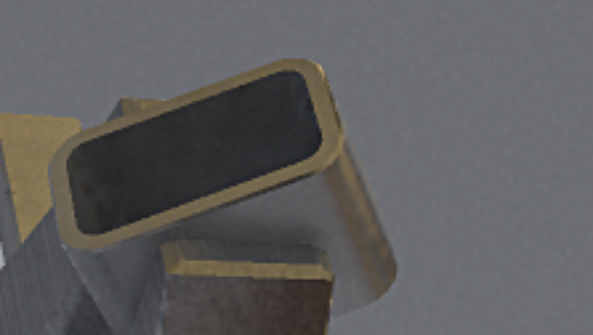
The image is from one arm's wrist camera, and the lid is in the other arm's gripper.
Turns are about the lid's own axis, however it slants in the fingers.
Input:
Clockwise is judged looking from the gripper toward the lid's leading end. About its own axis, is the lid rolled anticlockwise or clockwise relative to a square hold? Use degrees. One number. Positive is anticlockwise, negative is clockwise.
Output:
2.3
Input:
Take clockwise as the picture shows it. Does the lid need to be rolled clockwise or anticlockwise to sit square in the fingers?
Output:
anticlockwise
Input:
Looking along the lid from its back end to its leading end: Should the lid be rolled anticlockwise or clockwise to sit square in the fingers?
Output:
clockwise
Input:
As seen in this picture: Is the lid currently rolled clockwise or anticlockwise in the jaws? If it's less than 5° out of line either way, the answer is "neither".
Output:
neither
